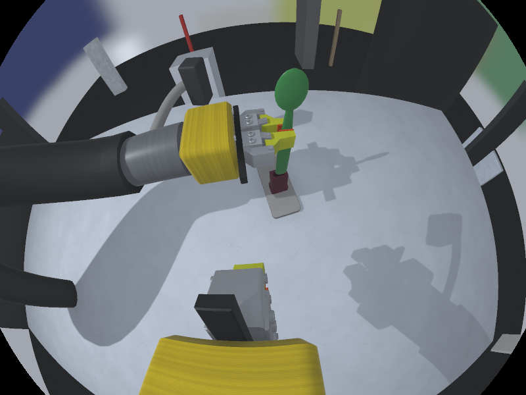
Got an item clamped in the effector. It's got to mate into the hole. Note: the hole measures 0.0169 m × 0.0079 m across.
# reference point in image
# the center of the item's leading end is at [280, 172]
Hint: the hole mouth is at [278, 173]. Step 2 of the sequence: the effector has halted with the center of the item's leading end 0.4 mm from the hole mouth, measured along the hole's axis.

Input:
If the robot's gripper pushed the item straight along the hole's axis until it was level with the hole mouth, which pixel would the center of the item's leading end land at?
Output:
[280, 173]

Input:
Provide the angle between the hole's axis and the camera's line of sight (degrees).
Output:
29

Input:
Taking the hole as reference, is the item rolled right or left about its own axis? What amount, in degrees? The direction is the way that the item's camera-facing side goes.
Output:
4 degrees left

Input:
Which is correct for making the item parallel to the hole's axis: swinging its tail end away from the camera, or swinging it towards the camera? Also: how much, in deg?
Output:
1 degree towards

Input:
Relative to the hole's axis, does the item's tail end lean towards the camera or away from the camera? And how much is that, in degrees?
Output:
1 degree away

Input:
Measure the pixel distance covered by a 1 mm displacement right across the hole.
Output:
0.7

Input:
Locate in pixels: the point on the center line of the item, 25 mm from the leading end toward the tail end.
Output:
[282, 162]

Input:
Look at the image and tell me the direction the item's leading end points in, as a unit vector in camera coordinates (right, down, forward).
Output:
[0.01, 0.38, 0.92]

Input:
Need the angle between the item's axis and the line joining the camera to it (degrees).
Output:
31

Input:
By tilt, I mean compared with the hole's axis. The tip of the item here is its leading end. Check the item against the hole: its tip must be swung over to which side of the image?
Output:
Right

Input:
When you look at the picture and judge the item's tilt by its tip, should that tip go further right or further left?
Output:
The tip should go further right.
